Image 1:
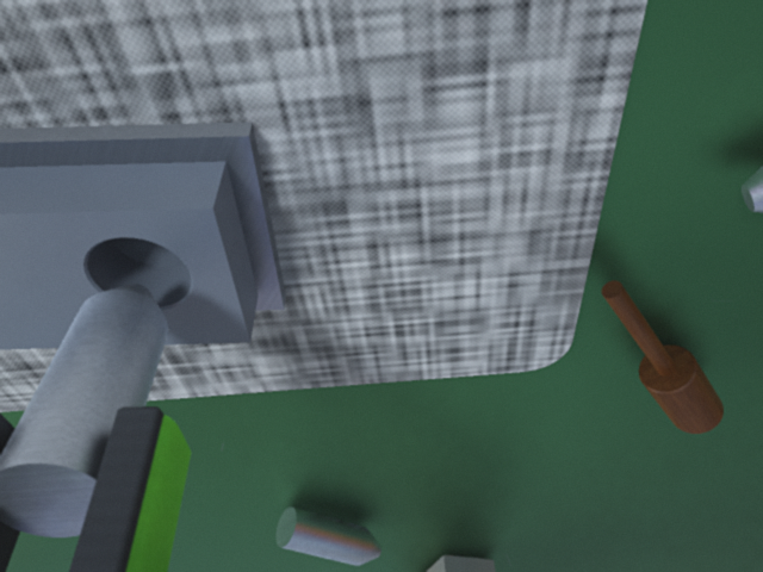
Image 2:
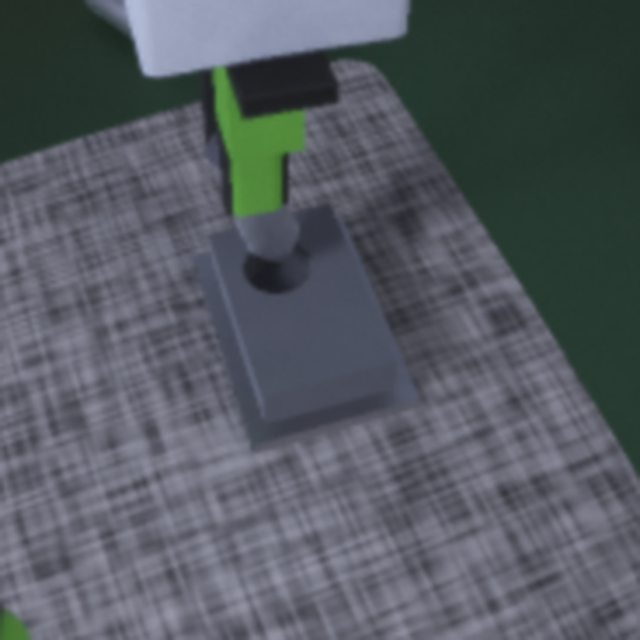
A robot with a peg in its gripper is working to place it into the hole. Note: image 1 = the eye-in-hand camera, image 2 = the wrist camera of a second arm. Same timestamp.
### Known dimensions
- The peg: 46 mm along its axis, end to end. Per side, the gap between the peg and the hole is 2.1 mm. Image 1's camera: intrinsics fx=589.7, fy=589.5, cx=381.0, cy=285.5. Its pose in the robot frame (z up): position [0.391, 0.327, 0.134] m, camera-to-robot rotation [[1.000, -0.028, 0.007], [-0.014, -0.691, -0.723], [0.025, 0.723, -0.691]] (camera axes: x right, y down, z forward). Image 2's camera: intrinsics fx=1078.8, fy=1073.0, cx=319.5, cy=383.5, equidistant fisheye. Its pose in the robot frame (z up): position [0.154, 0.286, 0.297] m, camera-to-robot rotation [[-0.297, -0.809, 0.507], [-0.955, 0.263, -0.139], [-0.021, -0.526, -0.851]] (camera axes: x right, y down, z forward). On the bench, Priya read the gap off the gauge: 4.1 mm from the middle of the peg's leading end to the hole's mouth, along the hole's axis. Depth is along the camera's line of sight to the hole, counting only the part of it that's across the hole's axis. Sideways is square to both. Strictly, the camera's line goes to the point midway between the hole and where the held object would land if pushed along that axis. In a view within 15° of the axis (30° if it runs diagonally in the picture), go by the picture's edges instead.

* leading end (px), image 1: (136, 295)
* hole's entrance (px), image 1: (139, 276)
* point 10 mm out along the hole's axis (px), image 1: (125, 314)
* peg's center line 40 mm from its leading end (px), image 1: (66, 462)
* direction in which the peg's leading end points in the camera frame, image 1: [-0.10, -0.57, 0.82]
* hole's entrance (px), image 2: (277, 265)
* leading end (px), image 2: (280, 255)
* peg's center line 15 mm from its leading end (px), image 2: (266, 222)
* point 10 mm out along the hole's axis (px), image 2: (275, 243)
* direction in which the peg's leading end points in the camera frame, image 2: [0.23, 0.52, 0.82]
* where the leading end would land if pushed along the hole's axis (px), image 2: (281, 264)
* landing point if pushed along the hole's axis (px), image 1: (141, 280)

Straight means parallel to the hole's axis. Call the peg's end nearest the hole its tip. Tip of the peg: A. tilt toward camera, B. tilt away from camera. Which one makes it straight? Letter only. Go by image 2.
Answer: B

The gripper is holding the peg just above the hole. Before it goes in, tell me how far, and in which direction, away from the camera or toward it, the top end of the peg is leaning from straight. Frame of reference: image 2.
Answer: 1.9 degrees, away from the camera
